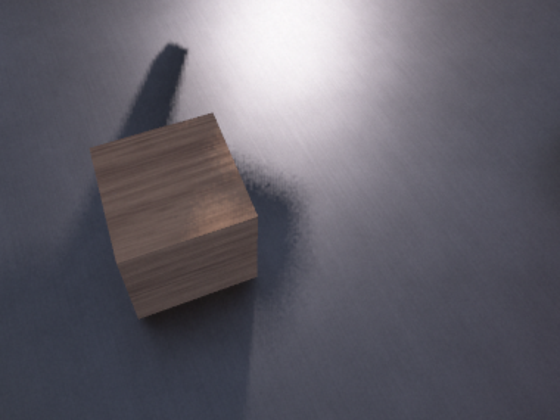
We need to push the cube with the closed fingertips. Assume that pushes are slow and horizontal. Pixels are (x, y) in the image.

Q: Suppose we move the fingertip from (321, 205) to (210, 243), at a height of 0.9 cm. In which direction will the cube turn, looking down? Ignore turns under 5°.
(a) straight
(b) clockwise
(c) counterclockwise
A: b
